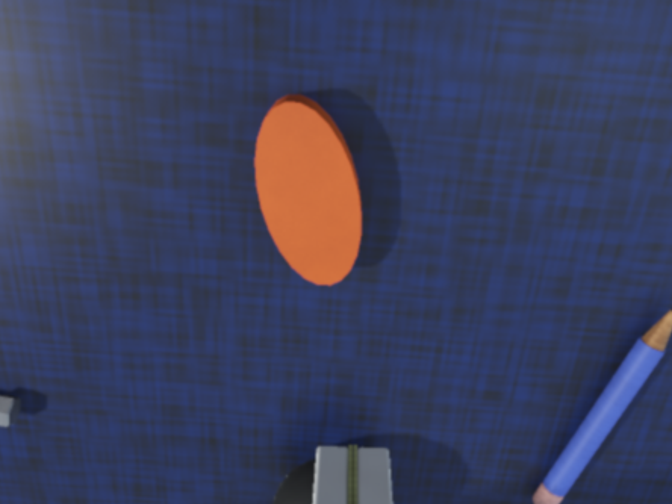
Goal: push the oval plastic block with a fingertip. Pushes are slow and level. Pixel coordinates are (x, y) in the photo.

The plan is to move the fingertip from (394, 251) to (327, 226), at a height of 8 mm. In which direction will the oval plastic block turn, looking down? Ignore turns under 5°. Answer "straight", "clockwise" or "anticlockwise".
clockwise
